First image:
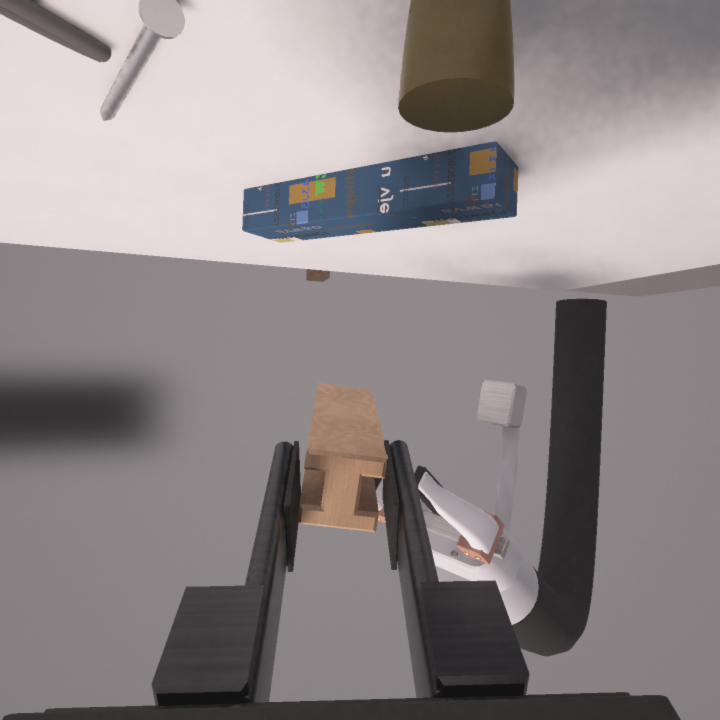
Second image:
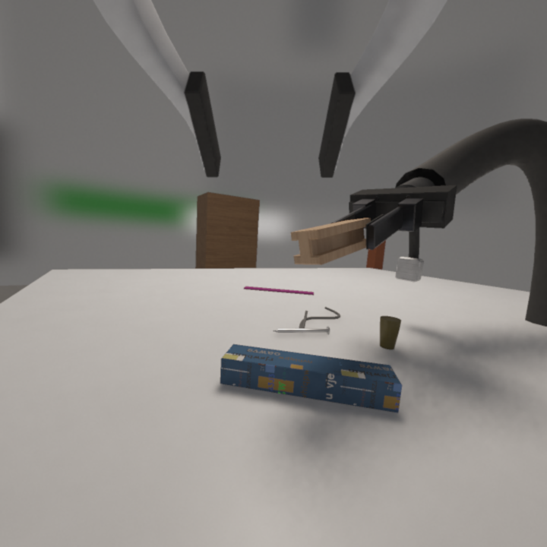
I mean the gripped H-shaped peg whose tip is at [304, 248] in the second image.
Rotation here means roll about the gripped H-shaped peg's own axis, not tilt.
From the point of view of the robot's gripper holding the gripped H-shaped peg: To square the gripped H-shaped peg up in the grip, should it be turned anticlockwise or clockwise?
anticlockwise

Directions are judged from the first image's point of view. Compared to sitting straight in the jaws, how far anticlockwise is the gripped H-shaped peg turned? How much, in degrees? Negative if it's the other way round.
-8.1

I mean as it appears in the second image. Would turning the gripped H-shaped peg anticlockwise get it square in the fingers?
no

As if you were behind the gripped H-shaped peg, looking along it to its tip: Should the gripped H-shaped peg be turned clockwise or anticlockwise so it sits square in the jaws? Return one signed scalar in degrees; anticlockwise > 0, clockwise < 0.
8.1
